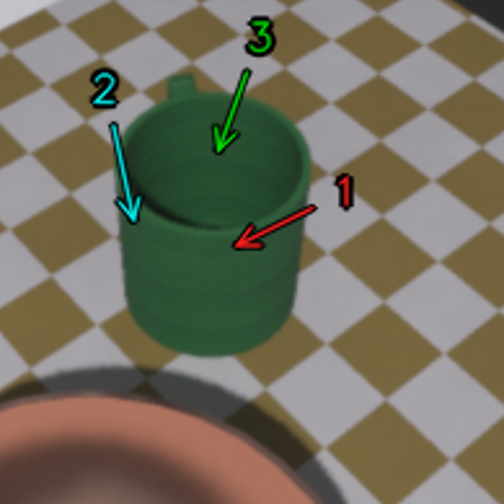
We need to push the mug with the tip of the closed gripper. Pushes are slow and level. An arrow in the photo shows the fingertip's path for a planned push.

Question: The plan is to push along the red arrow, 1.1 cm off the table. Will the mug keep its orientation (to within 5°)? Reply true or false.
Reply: true
